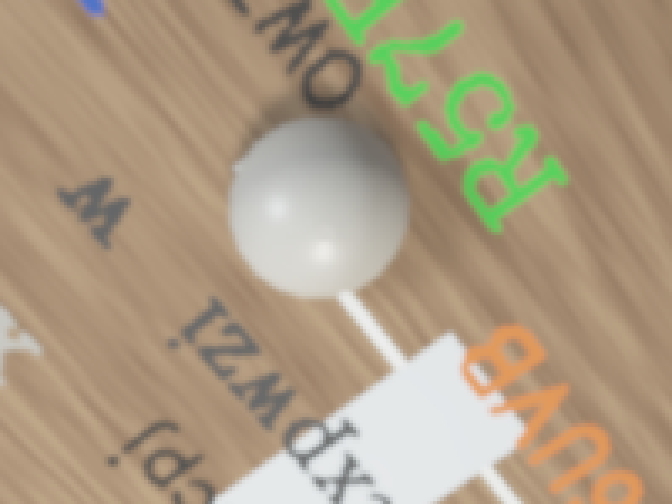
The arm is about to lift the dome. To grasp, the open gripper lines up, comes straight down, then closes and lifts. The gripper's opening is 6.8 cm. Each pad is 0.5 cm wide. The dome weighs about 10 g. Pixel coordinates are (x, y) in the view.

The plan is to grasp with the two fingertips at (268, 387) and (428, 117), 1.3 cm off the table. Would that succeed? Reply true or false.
false
